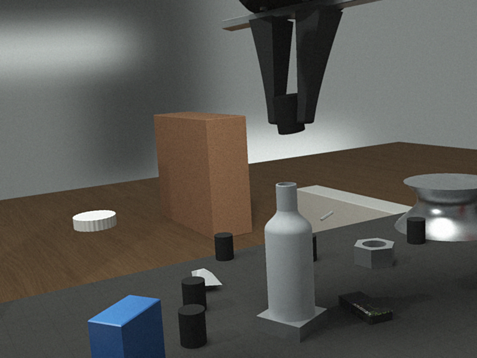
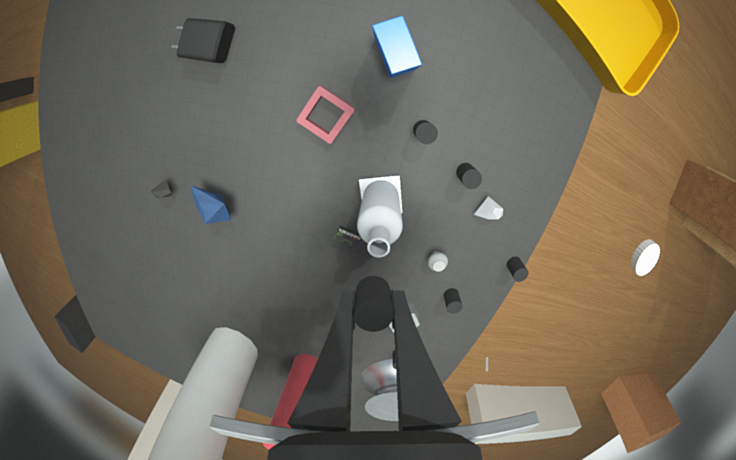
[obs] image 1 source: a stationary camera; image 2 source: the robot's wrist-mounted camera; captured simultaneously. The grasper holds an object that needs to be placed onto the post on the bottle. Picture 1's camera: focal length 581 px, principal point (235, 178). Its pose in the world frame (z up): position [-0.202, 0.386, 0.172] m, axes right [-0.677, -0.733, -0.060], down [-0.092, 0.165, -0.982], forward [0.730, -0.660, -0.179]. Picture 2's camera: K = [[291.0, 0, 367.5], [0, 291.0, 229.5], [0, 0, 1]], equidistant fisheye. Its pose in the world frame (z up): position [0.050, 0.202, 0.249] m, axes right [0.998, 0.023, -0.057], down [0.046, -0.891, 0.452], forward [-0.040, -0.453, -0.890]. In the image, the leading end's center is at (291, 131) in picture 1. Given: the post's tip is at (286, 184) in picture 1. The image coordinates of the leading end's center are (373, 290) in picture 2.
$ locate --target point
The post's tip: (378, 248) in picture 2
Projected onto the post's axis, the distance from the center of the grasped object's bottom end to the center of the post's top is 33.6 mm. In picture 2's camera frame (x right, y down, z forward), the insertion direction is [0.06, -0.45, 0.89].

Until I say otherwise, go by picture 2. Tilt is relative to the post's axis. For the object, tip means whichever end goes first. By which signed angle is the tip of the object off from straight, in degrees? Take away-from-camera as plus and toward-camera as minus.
+8°
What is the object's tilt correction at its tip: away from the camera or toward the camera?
The tip needs 8° toward the camera.
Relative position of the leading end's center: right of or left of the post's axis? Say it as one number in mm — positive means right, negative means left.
-1.7
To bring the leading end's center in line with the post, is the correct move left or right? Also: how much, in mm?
Right, 1.7 mm
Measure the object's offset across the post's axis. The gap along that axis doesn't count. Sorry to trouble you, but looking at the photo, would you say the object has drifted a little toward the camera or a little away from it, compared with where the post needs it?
away
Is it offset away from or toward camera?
Away
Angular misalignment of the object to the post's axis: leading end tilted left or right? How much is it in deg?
Left, 2°
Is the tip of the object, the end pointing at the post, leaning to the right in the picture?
No
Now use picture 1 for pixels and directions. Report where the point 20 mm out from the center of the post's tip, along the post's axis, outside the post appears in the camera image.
(284, 153)
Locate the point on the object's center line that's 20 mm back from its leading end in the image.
(286, 100)
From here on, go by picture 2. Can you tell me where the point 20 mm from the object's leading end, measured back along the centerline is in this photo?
(373, 312)
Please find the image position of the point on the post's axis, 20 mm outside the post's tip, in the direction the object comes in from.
(377, 266)
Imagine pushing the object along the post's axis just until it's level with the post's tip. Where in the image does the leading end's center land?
(375, 255)
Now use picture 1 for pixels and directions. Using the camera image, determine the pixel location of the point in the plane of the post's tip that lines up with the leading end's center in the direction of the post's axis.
(294, 182)
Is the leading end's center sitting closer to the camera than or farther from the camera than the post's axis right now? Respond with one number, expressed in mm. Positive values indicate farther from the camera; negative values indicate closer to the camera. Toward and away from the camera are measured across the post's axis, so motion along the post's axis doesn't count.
3.0
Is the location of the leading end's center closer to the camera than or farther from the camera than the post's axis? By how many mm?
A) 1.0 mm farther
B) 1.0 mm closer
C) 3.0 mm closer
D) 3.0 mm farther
D
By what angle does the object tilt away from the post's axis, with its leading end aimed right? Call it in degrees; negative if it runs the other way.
7
